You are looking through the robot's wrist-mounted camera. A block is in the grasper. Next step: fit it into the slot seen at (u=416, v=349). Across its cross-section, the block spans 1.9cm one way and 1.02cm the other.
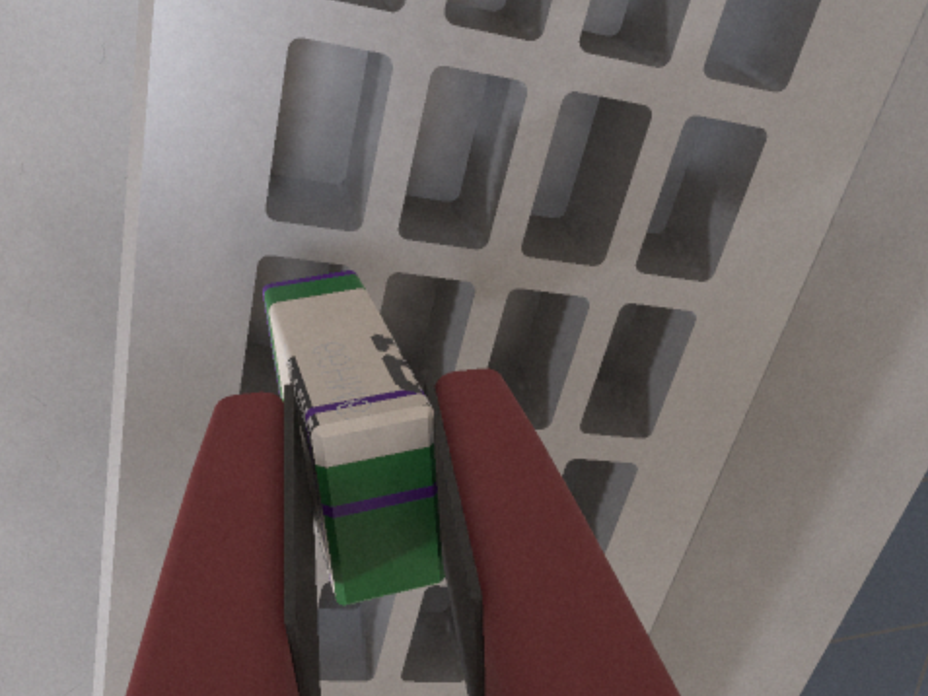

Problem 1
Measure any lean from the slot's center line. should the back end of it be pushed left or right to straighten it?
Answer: left
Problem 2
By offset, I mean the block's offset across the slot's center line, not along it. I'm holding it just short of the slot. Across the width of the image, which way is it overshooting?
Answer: To the left.
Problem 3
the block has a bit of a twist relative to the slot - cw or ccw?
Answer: ccw
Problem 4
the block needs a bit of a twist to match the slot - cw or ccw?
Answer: cw
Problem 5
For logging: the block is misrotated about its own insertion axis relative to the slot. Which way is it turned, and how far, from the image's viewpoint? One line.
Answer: counterclockwise 16 degrees
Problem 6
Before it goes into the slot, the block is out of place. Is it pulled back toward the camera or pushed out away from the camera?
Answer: Pulled back
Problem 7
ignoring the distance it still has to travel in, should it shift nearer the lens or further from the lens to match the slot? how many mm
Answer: further from the lens, 10 mm
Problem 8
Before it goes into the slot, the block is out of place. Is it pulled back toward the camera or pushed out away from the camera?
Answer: Pulled back
